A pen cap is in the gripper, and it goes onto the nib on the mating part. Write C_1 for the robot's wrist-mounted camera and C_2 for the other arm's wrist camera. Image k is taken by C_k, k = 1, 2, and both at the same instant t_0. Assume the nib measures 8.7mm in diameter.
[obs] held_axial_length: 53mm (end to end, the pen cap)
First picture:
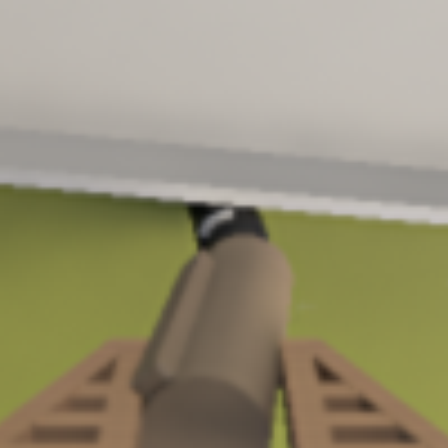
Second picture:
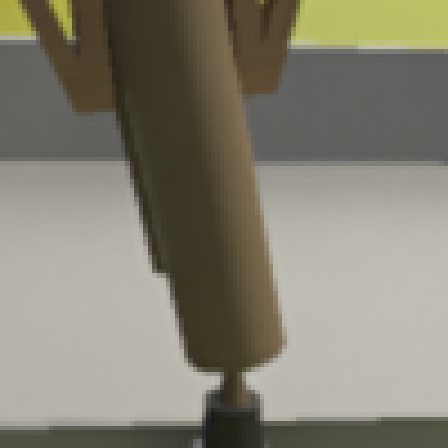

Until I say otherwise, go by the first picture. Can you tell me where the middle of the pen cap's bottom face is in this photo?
x=245, y=279
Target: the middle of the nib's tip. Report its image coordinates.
x=242, y=271
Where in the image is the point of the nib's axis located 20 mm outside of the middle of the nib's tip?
x=259, y=322
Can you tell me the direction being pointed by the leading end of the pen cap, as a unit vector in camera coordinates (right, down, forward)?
[0.10, -0.22, 0.97]
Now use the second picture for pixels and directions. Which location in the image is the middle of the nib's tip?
x=233, y=364
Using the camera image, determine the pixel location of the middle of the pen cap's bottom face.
x=235, y=350
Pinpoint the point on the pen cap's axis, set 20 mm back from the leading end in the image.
x=206, y=207
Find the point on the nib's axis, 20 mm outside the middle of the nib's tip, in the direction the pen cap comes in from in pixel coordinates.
x=234, y=222
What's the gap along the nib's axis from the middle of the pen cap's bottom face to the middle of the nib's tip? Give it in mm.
2 mm
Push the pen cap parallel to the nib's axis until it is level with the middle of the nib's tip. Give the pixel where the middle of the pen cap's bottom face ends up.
x=235, y=366
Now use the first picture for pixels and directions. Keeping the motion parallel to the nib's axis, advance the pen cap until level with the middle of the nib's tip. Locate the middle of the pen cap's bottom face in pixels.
x=243, y=274
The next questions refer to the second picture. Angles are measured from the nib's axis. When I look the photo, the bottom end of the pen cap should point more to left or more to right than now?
left
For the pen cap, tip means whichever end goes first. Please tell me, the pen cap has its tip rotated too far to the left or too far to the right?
Too far to the right.
